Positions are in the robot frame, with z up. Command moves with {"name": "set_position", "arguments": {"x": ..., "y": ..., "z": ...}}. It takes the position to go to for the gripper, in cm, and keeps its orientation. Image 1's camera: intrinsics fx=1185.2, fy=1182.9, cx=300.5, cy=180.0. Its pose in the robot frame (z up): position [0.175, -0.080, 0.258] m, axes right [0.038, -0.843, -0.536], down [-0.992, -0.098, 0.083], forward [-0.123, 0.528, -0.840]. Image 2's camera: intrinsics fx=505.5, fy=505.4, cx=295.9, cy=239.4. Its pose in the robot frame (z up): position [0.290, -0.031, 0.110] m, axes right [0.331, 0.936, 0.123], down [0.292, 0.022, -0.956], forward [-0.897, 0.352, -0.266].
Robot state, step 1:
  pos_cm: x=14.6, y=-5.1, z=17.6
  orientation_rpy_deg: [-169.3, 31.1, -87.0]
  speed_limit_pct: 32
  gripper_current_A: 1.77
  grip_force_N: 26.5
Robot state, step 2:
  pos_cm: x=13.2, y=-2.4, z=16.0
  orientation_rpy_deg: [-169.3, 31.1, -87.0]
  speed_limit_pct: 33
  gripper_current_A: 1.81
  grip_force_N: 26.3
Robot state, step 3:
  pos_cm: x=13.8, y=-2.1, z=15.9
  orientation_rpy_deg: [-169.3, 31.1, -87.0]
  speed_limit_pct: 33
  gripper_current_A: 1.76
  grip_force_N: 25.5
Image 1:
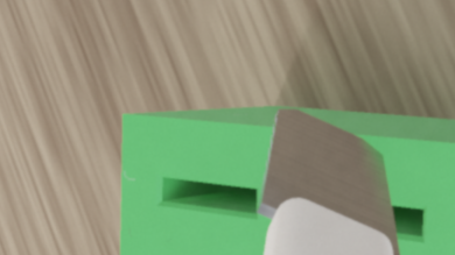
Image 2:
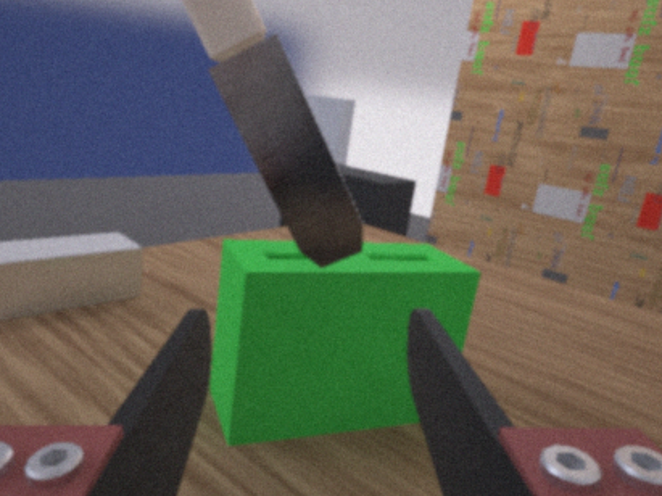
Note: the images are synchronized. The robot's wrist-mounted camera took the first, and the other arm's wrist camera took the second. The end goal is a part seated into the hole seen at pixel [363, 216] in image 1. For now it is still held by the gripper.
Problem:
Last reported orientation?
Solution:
[-169.3, 31.1, -87.0]
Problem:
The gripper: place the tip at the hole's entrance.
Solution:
{"name": "set_position", "arguments": {"x": 12.1, "y": -2.7, "z": 15.4}}
